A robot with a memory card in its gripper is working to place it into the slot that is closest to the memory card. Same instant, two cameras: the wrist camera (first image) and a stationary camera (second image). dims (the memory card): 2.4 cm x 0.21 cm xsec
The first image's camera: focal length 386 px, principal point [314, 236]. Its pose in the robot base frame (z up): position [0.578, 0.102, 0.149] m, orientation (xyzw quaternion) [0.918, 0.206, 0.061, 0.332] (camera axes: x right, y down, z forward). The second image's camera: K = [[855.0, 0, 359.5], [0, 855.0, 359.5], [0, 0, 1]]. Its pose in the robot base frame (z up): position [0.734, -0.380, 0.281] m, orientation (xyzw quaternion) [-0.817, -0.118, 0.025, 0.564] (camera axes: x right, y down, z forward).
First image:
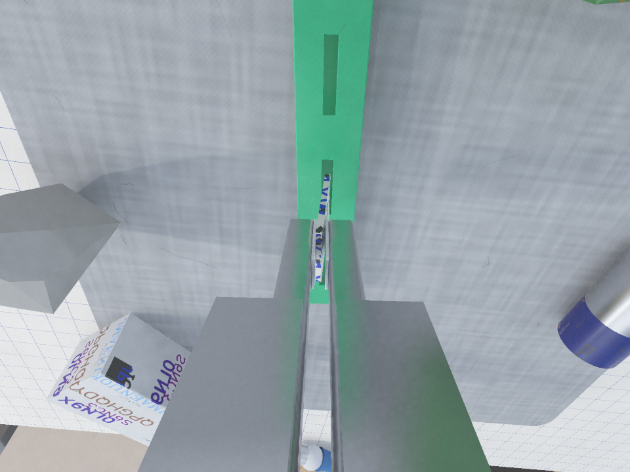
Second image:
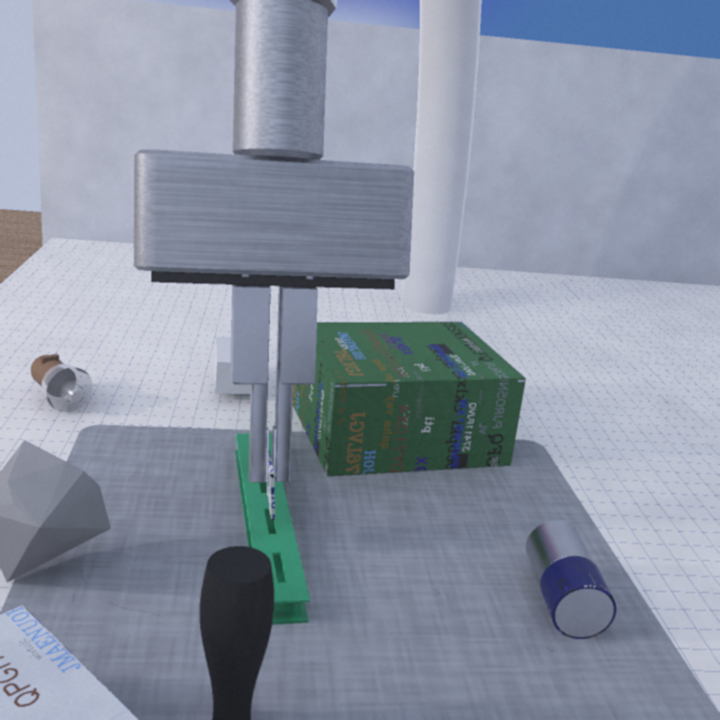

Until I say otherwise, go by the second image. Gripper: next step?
Swing the memory card's back end 4° to the right and 6° away from the viewer, pivoting on its leading end. Then slide it straight in.

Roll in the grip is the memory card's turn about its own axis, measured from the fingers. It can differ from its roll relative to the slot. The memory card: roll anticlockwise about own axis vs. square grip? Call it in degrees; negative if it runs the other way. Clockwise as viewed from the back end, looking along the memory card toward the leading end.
0
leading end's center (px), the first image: [327, 199]
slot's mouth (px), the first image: [326, 188]
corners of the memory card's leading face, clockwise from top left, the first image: [324, 173], [330, 174], [328, 221], [323, 221]
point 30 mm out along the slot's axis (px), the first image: [326, 235]
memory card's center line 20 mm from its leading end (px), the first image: [321, 234]
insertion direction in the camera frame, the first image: [0.03, -0.64, 0.77]
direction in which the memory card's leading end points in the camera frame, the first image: [0.11, -0.70, 0.71]
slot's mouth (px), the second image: [270, 520]
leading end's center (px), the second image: [271, 507]
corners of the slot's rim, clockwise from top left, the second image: [264, 508], [271, 508], [276, 533], [268, 534]
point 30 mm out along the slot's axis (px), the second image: [273, 474]
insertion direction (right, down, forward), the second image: [-0.09, 0.93, 0.36]
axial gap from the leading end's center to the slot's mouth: 8 mm
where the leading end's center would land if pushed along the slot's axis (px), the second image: [270, 520]
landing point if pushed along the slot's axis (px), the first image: [327, 187]

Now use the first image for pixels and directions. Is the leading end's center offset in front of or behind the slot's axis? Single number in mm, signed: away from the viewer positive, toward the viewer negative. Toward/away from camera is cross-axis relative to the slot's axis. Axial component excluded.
-1

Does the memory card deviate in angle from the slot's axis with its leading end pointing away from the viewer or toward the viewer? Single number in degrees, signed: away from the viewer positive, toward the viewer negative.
-5

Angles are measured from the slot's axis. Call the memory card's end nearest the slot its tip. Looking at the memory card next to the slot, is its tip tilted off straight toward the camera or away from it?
Its tip is tilted off toward the camera.

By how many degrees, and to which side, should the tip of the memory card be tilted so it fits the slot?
5° to the left

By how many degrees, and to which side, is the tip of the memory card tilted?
5° to the right
